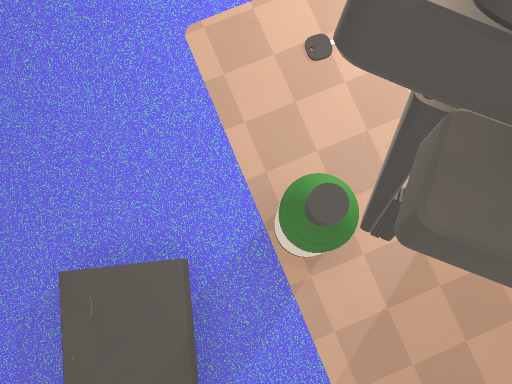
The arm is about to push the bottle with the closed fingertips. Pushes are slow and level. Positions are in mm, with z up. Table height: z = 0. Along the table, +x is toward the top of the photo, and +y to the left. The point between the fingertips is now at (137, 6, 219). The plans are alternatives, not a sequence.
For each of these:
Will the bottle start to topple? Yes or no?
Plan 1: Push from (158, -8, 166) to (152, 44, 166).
Yes
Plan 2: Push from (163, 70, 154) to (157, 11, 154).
Yes
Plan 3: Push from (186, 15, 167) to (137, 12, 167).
Yes
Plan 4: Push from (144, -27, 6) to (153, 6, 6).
No
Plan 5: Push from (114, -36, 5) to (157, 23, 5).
No
